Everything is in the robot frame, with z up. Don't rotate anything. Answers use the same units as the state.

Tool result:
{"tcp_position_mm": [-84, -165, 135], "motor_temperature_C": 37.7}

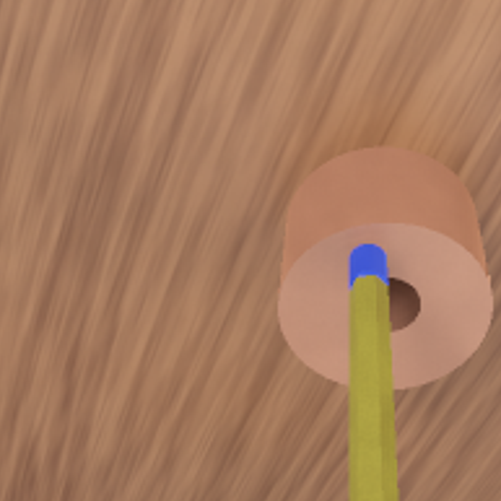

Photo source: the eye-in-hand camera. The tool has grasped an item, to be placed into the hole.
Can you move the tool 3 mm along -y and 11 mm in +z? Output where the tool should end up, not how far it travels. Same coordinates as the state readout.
[-84, -168, 146]
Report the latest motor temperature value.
37.7 C
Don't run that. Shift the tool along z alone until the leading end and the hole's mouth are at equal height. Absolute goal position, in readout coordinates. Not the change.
[-84, -165, 134]
